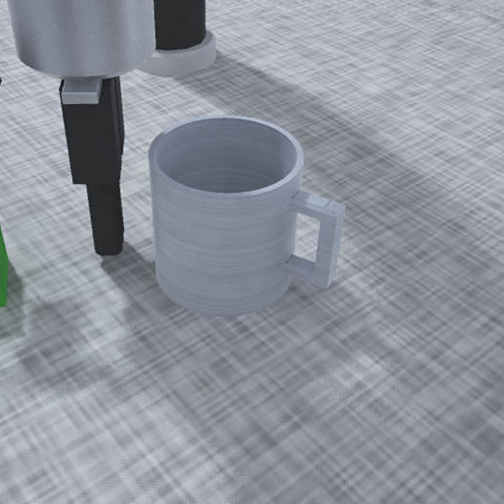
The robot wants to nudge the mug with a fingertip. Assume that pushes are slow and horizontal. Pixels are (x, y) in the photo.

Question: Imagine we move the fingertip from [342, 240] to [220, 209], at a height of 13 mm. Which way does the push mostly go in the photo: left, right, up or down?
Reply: left

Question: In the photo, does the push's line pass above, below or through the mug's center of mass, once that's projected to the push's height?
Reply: Above it

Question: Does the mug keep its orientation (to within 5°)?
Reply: No
